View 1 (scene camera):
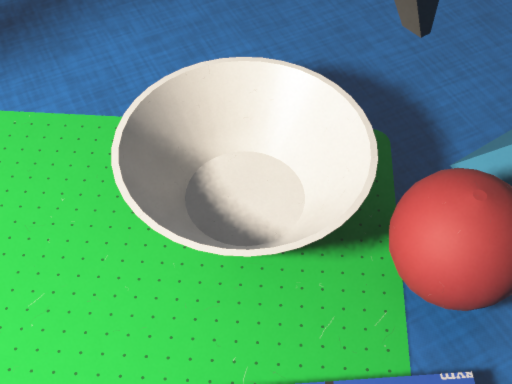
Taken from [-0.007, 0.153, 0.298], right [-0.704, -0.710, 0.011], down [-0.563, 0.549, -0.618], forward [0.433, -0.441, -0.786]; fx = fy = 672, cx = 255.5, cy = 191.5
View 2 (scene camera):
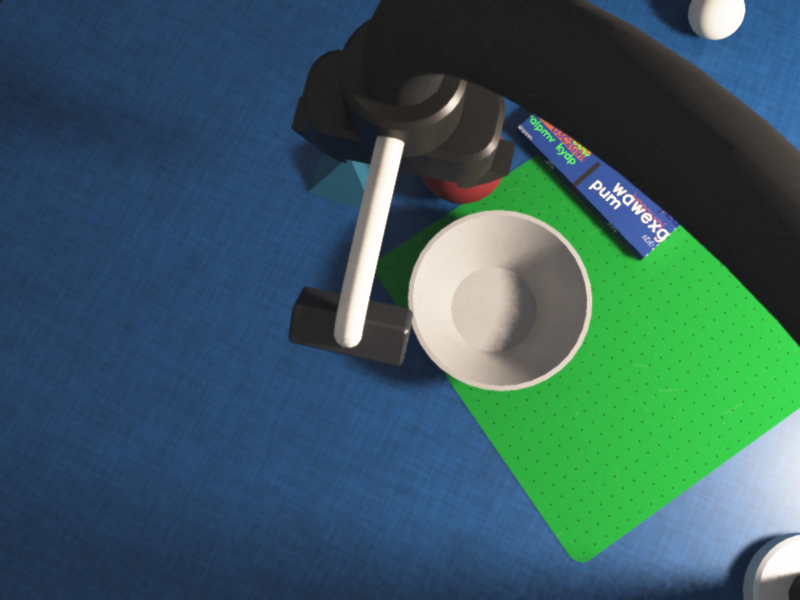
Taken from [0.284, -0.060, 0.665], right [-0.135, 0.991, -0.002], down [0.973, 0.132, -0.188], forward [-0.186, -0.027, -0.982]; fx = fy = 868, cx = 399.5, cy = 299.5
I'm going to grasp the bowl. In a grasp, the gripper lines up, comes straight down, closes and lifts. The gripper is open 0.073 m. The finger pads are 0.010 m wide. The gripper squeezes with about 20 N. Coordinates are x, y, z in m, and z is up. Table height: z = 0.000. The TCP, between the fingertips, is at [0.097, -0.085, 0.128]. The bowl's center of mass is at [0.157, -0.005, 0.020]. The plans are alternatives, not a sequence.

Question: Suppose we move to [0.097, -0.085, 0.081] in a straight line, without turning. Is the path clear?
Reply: Yes

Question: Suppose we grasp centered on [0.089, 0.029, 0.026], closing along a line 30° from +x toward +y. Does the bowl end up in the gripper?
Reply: No
